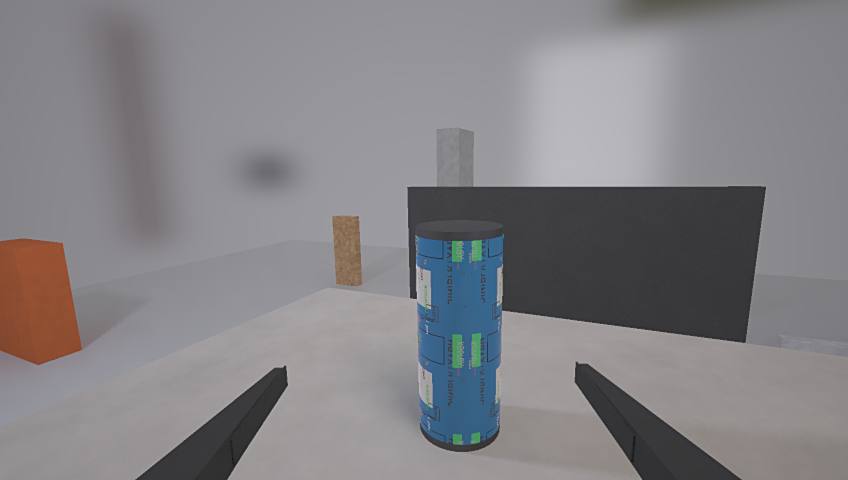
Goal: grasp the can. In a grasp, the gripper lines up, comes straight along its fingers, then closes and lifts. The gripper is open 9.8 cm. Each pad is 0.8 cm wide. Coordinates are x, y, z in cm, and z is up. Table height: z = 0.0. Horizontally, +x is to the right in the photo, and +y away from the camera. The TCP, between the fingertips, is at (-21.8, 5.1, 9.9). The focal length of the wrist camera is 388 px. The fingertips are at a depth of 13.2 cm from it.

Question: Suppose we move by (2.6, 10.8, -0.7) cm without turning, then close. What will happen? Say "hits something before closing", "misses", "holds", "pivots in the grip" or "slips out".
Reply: holds
